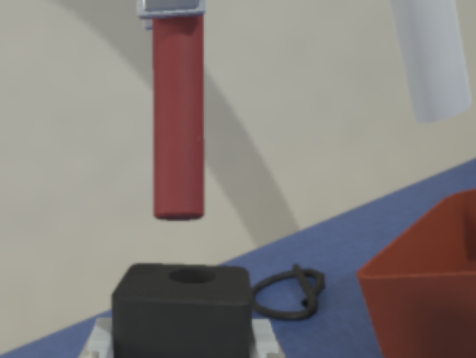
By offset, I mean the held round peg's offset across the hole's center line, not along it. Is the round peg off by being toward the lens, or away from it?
Toward the lens, 7.8 mm.

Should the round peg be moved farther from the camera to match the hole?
Yes

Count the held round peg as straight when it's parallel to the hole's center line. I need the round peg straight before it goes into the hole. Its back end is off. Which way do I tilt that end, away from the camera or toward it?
Toward the camera.

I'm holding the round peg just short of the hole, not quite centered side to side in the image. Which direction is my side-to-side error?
Leftward.

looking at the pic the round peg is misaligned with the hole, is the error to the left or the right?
to the left
